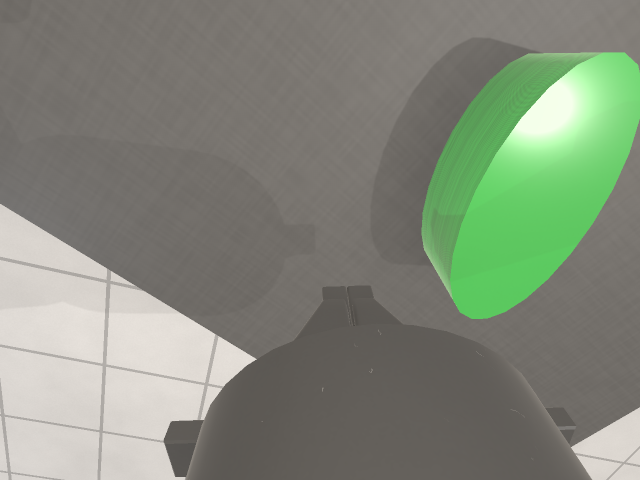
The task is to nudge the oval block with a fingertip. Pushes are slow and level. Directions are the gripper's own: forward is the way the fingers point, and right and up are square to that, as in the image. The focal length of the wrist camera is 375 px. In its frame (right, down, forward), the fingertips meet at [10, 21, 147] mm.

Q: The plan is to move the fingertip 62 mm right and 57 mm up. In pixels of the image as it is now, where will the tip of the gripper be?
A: [537, 141]

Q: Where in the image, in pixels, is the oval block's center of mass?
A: [507, 187]

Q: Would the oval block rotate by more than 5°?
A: Yes

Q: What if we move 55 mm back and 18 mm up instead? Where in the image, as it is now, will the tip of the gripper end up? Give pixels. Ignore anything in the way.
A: [365, 360]

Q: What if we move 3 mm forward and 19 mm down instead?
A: [346, 325]

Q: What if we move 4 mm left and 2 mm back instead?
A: [336, 296]

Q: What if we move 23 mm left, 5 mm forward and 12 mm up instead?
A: [287, 263]
